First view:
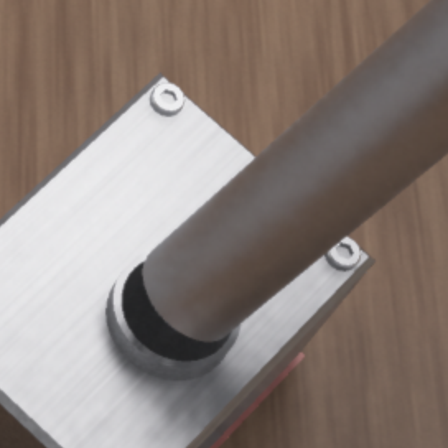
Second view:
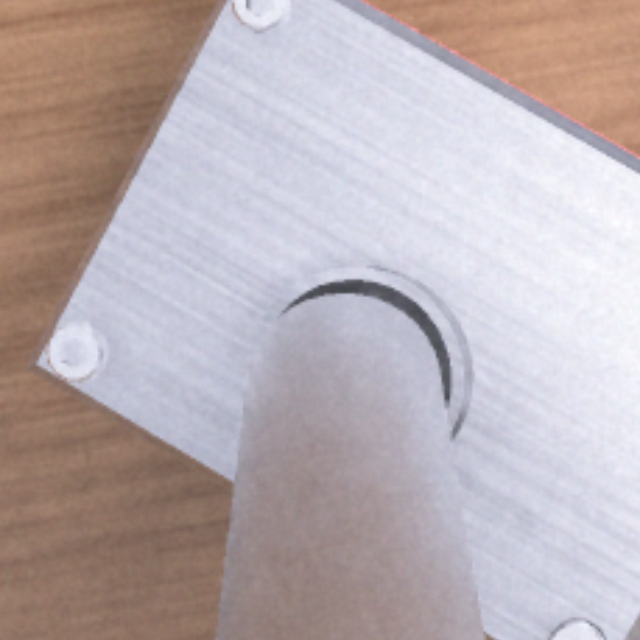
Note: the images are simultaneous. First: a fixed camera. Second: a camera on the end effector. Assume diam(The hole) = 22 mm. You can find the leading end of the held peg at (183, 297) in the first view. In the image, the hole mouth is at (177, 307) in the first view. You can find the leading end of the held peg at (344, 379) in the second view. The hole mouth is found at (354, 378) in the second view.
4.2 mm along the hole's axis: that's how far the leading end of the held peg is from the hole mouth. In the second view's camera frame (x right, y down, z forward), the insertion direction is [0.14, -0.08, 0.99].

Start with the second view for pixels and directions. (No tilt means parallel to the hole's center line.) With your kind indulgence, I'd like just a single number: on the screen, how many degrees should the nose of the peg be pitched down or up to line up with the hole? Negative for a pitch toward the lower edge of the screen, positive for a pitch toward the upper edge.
-17°
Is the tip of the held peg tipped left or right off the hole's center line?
Left
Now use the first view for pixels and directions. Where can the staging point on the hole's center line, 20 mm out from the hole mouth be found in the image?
(208, 261)
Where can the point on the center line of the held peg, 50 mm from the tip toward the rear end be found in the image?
(353, 151)
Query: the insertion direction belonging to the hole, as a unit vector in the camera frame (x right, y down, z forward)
[-0.15, 0.50, 0.86]
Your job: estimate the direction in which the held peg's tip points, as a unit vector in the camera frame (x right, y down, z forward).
[-0.47, 0.56, 0.68]
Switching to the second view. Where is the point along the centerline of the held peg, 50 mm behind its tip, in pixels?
(349, 592)
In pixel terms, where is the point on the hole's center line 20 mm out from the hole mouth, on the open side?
(307, 390)
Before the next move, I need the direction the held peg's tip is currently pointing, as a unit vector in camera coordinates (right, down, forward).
[-0.10, -0.37, 0.92]
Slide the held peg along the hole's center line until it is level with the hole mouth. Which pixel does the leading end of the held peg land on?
(353, 376)
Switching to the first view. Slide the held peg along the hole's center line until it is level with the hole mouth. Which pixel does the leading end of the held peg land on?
(176, 307)
